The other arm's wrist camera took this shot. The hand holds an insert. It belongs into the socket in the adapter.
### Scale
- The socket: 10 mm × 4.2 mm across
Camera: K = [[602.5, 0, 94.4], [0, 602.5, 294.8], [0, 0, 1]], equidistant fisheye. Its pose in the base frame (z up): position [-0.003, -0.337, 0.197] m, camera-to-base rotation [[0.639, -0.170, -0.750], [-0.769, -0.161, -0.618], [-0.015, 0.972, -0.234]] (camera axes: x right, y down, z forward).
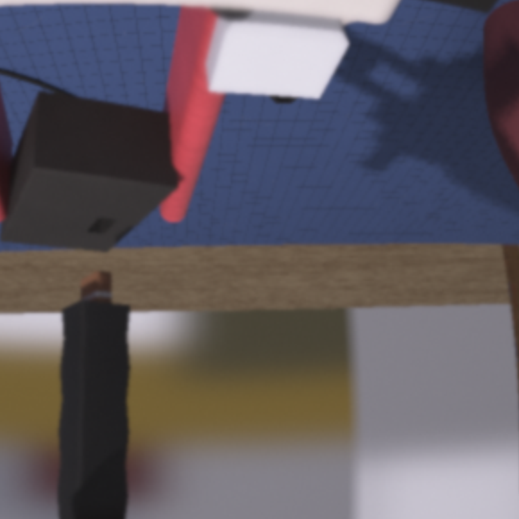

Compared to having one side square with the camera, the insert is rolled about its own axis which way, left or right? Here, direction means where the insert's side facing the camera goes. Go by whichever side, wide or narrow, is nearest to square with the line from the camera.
Right
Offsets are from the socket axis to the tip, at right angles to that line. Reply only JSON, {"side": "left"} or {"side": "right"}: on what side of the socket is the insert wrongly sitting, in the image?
{"side": "left"}
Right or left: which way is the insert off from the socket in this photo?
It's off to the left.
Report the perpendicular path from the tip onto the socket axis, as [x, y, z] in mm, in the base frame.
[-1.5, -2.5, 0.0]
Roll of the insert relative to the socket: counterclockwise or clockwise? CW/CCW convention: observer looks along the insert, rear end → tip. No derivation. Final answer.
Clockwise
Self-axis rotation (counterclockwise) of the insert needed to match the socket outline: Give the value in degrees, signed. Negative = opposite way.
7
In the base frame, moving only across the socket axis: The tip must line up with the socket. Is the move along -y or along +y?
-y
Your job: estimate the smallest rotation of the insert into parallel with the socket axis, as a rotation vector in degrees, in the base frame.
[0, 0, 0]
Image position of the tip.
(96, 276)
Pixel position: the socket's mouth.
(101, 225)
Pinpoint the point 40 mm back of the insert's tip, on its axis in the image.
(92, 475)
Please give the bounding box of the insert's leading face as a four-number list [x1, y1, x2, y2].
[81, 270, 111, 281]
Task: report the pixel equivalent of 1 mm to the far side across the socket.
1.6
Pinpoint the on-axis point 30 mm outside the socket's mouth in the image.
(99, 366)
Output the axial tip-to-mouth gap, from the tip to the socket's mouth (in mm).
12 mm
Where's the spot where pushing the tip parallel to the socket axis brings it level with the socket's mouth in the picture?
(97, 221)
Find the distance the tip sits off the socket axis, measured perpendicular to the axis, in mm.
3 mm
